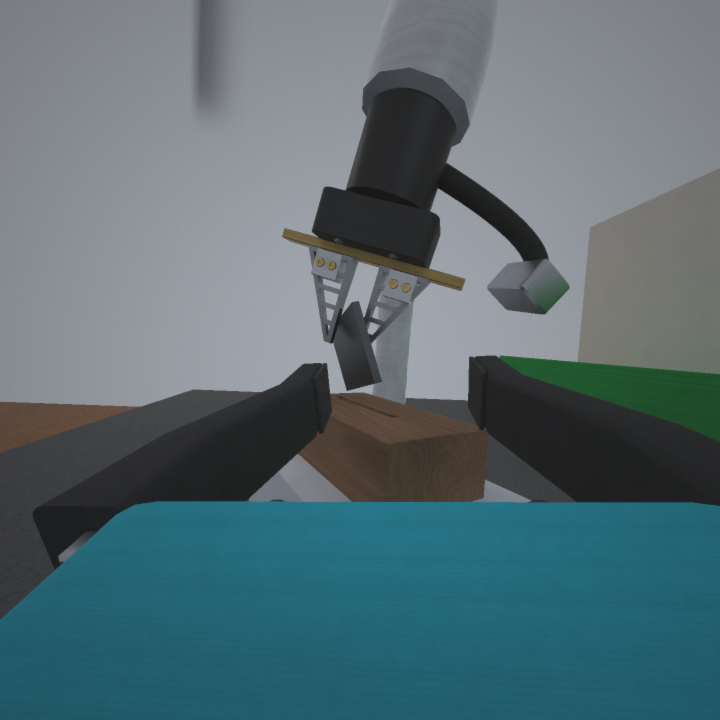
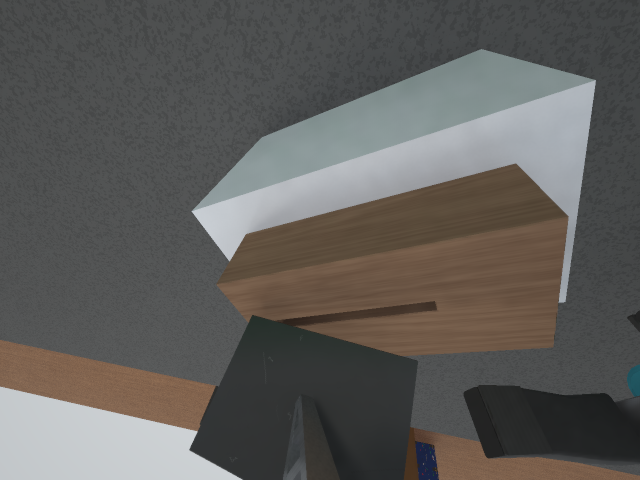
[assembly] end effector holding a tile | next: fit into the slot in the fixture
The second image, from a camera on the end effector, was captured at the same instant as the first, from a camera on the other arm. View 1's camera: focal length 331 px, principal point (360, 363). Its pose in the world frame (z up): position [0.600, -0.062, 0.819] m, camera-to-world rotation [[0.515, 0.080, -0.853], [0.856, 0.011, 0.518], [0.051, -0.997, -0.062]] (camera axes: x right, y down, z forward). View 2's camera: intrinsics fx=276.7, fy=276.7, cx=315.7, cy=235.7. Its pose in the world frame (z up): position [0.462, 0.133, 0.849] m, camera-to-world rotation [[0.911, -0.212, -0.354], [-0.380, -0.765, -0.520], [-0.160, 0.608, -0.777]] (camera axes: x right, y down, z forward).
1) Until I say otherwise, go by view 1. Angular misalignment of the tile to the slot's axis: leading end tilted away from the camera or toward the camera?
Toward
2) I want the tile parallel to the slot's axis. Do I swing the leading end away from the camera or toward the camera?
Away
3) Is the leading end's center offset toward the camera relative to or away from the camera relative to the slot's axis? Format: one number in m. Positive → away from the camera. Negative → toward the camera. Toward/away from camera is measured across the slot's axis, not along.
+0.0076
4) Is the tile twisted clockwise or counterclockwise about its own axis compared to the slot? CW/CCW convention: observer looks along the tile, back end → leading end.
Clockwise
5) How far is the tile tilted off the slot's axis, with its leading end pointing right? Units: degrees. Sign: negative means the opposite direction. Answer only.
+19
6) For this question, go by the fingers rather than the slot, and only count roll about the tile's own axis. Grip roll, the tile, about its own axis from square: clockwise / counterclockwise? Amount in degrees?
Counterclockwise, 29°
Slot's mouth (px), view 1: (363, 405)
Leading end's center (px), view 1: (361, 387)
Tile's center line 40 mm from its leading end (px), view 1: (345, 327)
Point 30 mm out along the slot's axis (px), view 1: (365, 357)
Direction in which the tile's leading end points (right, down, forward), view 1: [0.27, 0.96, -0.06]
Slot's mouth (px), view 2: (349, 316)
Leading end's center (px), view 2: (326, 336)
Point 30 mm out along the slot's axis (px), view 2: (342, 395)
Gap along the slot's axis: 0.0104 m
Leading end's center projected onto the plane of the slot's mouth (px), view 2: (330, 314)
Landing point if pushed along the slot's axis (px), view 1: (361, 403)
